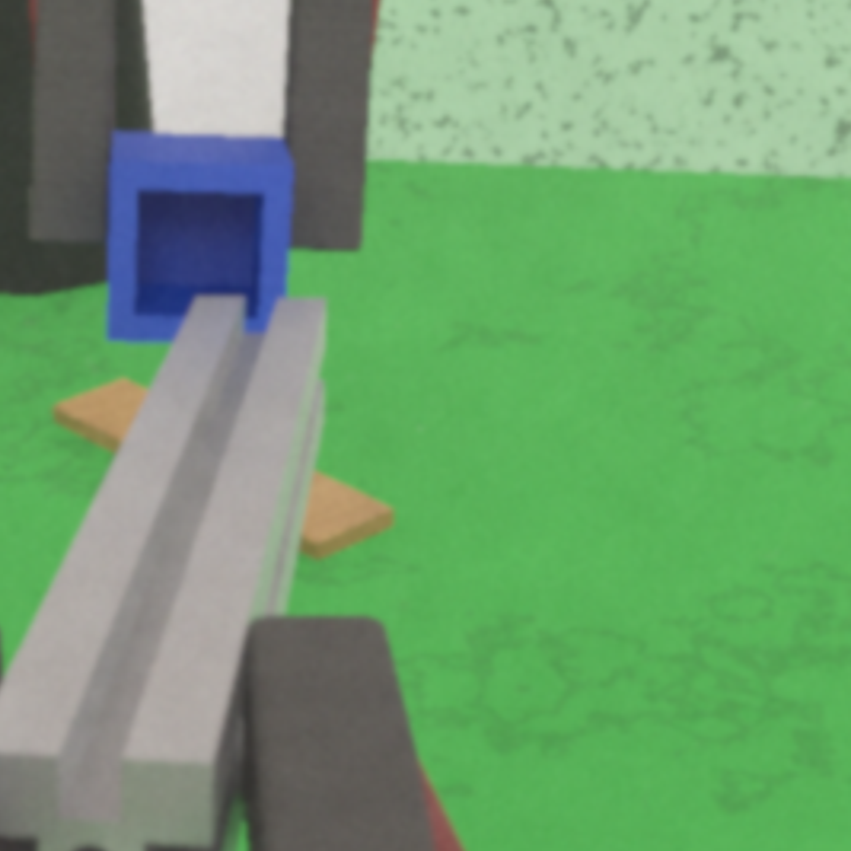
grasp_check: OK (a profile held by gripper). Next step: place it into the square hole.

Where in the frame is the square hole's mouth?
(198,254)
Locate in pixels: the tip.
(260,361)
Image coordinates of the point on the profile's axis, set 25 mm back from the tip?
(242,415)
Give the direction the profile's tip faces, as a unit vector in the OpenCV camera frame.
[0.12, -0.38, 0.92]
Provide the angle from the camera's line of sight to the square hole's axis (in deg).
11
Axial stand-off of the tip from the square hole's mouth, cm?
Can't tell exactly when looking along the axis: about 0 to 2.8 cm. A look from the side would help.
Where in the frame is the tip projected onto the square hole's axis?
(201,280)
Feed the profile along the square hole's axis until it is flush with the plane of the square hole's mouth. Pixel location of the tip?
(254,331)
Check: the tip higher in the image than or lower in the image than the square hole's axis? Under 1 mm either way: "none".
lower
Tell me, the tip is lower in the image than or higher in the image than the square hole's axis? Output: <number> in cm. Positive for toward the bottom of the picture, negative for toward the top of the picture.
0.9
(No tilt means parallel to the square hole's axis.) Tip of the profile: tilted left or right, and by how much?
Right by 7°
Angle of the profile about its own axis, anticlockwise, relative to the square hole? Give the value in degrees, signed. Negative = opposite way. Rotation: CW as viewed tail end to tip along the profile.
2
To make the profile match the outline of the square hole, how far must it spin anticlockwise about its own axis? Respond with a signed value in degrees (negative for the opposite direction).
-2
